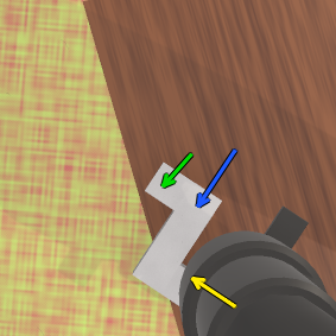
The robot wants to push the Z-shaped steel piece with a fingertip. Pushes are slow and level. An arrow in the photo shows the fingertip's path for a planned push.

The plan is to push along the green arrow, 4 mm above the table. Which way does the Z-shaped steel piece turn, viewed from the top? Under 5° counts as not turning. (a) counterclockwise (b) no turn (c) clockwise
a
